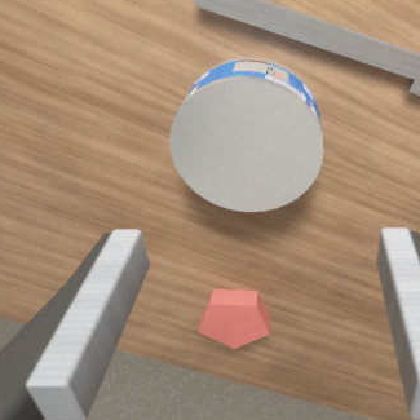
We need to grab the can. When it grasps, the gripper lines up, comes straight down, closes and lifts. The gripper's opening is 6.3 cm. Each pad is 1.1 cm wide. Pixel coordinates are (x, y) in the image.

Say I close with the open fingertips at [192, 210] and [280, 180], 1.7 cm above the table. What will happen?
A finger hits the can on the way in.
